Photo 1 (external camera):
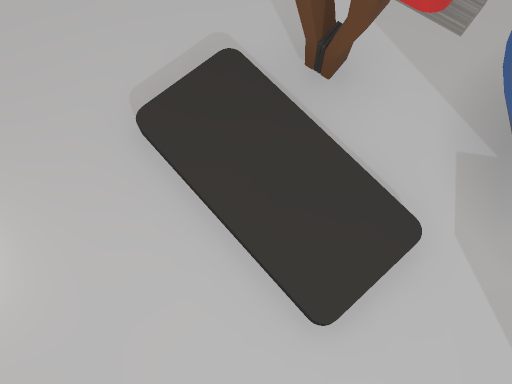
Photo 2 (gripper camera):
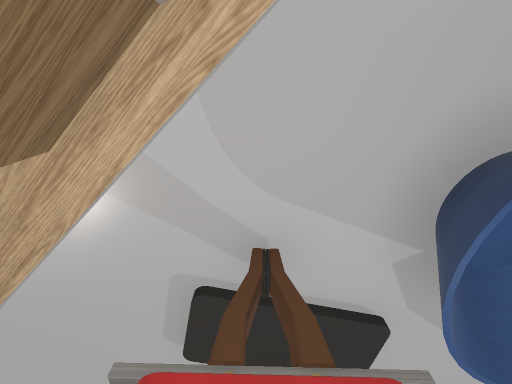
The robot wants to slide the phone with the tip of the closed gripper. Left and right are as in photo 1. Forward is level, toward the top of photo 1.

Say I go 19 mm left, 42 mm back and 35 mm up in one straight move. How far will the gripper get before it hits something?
All the way
